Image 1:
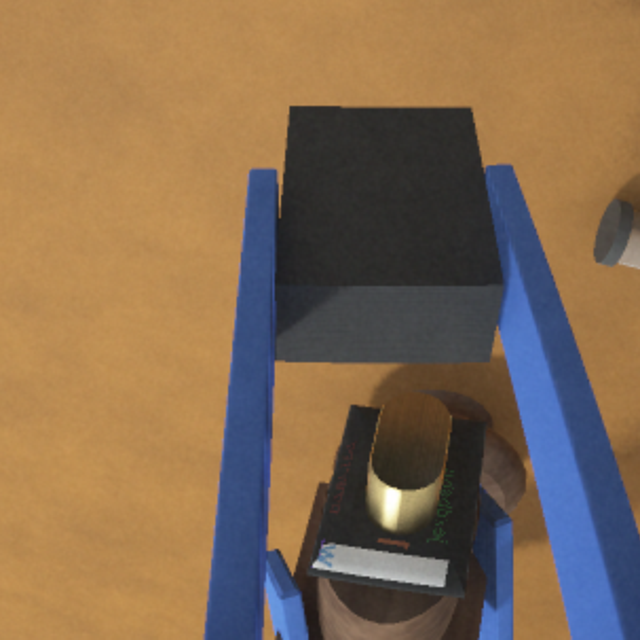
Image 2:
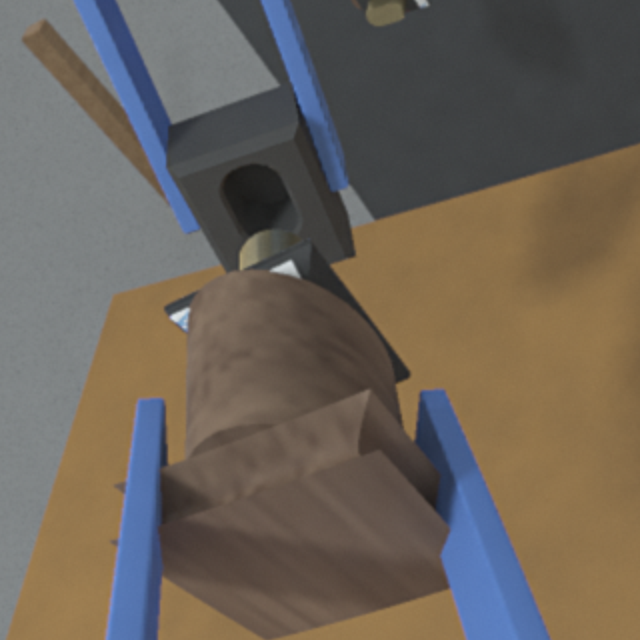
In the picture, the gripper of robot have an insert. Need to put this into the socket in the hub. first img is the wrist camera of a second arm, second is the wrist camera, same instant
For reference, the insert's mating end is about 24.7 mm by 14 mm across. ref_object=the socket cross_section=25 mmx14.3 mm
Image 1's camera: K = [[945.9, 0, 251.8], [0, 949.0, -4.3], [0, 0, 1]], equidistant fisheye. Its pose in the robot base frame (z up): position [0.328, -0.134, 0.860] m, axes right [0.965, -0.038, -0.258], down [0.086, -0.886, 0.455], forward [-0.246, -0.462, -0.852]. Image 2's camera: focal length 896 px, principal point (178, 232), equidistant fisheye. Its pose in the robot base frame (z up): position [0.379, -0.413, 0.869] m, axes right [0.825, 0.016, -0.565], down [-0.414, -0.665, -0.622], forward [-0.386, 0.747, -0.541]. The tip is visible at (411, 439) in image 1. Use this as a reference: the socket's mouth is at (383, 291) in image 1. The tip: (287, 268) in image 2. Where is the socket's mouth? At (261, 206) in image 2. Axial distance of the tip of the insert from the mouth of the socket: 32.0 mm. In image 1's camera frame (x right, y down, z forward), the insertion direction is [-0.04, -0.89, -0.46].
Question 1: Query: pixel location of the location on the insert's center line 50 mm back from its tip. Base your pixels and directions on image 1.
(393, 563)

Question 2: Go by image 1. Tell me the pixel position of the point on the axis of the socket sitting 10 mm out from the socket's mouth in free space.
(380, 330)

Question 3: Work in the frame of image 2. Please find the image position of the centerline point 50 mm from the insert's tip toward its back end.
(306, 475)

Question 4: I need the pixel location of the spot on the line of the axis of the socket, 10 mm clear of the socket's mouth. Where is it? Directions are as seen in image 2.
(263, 234)

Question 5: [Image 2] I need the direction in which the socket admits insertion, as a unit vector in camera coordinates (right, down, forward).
[0.02, -0.66, 0.75]

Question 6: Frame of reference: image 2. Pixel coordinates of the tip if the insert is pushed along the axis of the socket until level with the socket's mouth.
(276, 173)

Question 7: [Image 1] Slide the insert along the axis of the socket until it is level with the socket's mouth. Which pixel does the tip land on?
(426, 326)

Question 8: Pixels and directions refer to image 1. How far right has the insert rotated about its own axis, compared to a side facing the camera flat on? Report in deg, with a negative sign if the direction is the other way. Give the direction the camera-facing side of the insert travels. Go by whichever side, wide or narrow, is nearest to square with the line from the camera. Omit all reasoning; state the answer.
-2

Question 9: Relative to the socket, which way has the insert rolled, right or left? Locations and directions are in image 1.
Left

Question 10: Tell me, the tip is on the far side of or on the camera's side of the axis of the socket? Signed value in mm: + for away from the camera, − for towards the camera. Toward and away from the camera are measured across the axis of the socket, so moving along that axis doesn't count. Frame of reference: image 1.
-7.4

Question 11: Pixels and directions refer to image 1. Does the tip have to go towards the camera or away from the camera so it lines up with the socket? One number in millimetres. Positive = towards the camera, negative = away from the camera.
-7.4

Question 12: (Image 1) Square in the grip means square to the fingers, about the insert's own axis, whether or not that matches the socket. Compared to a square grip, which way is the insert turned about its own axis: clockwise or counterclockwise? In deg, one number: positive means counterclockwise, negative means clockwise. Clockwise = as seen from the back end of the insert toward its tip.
32

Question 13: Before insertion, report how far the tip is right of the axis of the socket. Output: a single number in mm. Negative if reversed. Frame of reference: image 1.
7.7

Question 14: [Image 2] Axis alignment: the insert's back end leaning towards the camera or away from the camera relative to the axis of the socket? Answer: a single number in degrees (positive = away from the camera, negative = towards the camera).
0

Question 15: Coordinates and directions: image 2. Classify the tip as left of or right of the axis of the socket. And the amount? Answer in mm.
Right, 4.3 mm
